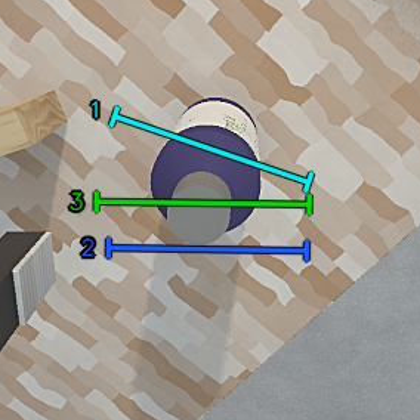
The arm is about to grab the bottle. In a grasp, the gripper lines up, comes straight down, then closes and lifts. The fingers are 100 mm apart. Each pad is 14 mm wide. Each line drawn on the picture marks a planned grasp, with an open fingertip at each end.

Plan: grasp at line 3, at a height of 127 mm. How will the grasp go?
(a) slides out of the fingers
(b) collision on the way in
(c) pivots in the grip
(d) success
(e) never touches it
d
